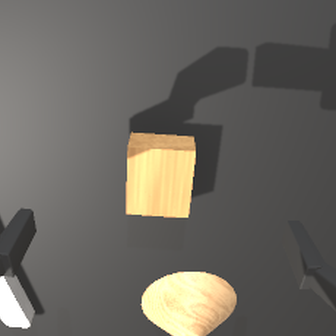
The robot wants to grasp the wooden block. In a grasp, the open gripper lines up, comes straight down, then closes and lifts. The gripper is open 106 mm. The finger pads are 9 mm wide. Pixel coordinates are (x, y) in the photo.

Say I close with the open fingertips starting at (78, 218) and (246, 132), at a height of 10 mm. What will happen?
It's held firmly, and lifts cleanly.
